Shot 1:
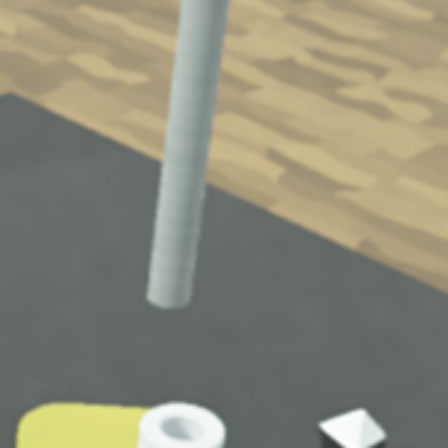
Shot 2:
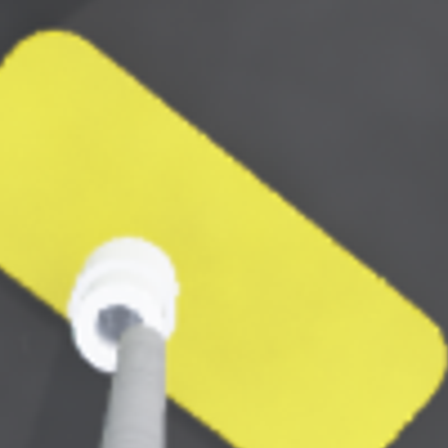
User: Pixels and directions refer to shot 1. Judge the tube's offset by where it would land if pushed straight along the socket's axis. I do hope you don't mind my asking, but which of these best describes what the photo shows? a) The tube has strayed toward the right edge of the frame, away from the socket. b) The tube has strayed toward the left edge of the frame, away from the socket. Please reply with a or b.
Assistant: b
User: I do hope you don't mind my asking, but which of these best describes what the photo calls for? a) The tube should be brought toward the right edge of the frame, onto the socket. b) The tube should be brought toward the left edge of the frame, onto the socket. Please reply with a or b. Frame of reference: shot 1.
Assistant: a
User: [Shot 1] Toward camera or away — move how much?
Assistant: 1 mm toward the camera.
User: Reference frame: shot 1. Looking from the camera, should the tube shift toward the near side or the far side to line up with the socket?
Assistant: Near side
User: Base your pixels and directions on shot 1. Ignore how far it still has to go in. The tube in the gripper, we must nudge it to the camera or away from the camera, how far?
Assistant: To the camera, 1 mm.
